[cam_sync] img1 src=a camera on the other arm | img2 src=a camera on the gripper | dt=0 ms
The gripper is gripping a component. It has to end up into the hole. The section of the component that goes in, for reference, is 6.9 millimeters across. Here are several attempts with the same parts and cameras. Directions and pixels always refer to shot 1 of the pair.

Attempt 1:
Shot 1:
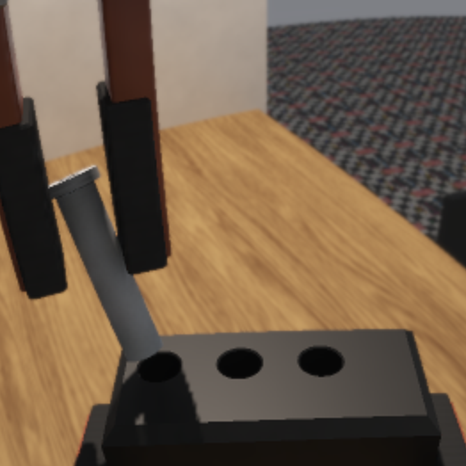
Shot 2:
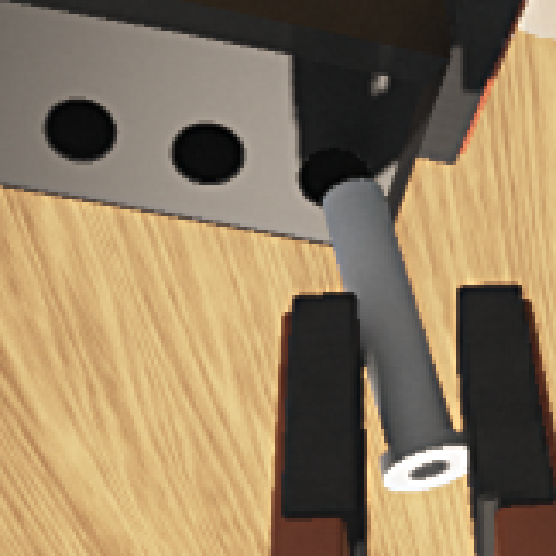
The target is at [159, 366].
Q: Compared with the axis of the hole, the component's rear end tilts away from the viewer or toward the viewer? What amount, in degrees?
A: away, 19 deg
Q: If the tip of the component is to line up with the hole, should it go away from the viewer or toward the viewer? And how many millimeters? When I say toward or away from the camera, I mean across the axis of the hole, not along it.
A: away, 0.2 mm
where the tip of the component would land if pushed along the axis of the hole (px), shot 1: [148, 369]

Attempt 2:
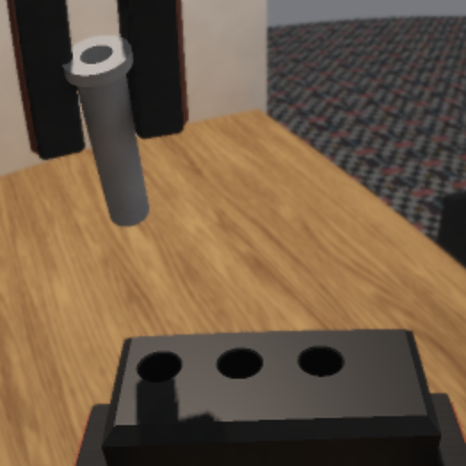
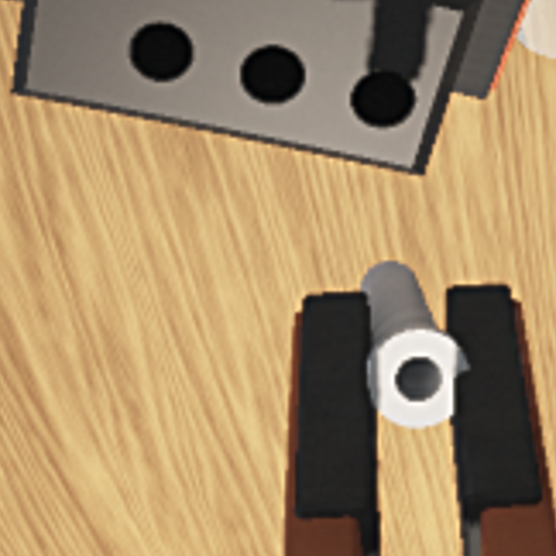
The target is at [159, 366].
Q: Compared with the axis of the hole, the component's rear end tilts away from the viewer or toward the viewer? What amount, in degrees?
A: toward, 21 deg
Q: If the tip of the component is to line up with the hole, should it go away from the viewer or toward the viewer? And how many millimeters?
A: toward, 11.7 mm
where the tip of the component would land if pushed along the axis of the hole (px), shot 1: [148, 328]

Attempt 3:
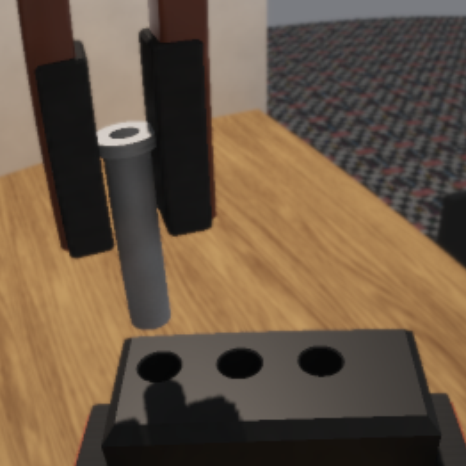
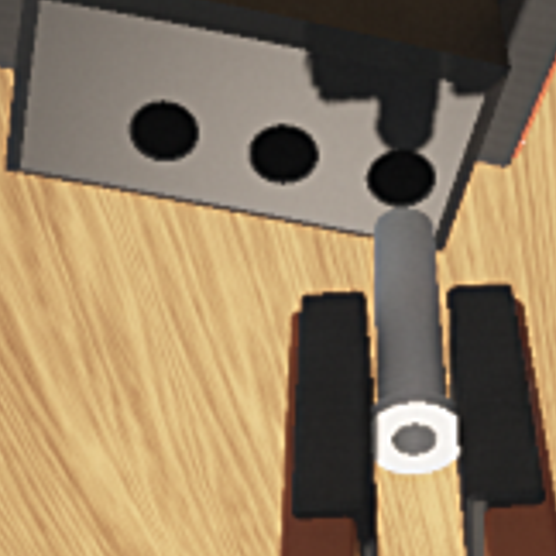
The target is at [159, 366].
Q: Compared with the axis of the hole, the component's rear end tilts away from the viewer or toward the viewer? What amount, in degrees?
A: 0 deg
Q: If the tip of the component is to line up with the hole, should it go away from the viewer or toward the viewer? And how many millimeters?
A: 0.0 mm
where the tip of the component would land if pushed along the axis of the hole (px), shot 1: [159, 366]

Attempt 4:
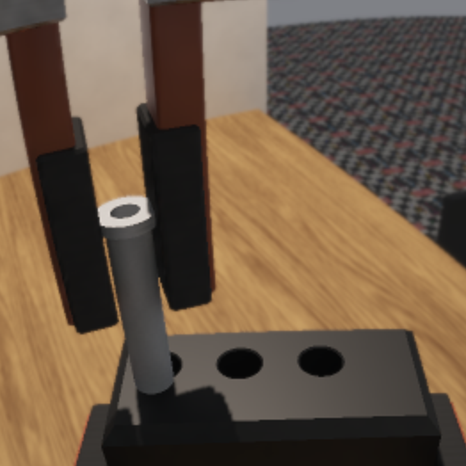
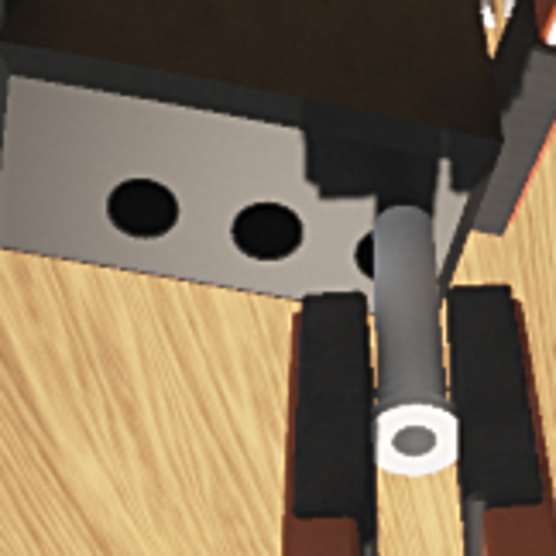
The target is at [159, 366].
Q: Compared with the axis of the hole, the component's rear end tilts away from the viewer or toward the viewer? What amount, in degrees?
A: 0 deg
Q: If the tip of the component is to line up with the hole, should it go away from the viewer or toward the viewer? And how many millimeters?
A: away, 4.0 mm
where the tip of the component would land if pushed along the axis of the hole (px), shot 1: [154, 382]

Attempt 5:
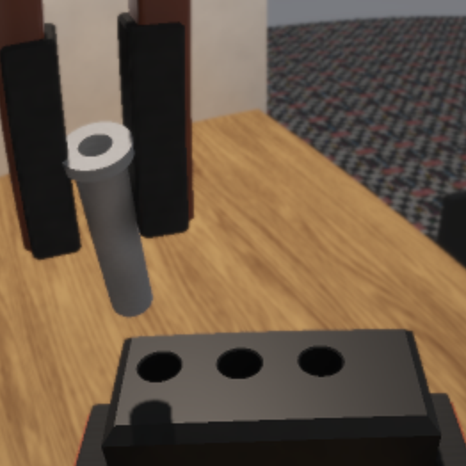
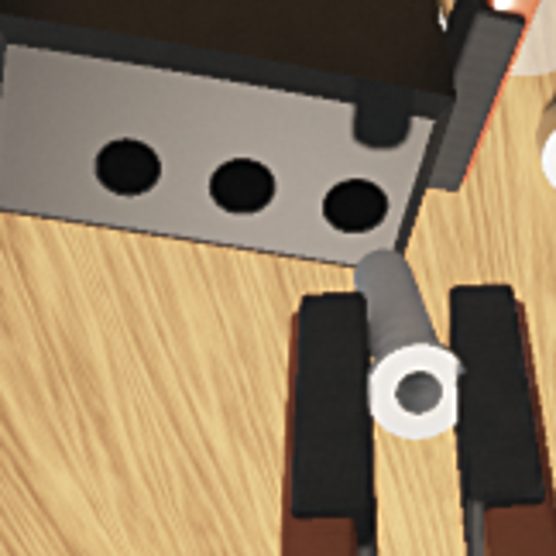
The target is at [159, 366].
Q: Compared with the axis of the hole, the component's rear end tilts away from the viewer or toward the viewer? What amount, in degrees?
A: toward, 18 deg
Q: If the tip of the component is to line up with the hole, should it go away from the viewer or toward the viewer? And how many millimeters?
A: away, 0.6 mm
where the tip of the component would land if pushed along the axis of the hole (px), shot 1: [145, 371]
